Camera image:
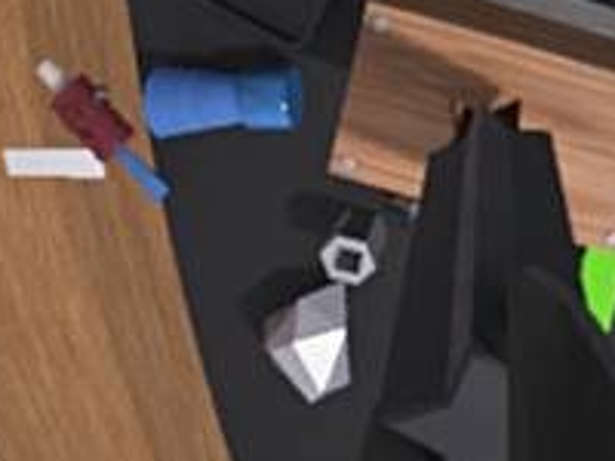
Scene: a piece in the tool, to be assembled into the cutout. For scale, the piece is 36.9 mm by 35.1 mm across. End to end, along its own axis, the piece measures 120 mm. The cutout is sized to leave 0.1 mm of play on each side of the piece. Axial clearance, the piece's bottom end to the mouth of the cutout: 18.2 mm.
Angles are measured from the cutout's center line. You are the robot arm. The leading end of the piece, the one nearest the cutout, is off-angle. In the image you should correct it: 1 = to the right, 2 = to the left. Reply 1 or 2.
1
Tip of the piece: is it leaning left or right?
Left.
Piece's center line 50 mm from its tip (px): (494, 236)
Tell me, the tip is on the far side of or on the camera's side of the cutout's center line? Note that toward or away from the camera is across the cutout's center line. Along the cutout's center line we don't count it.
Camera's side
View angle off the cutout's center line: 22 degrees
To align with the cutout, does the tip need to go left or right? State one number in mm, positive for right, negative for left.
-3
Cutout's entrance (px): (487, 144)
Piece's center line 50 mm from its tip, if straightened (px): (481, 238)
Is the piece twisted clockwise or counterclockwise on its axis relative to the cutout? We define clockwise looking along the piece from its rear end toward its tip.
Clockwise
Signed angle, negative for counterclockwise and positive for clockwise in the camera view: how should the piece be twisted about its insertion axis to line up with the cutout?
-26°
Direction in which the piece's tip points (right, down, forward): [0.00, -0.36, 0.93]
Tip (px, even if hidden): (493, 158)
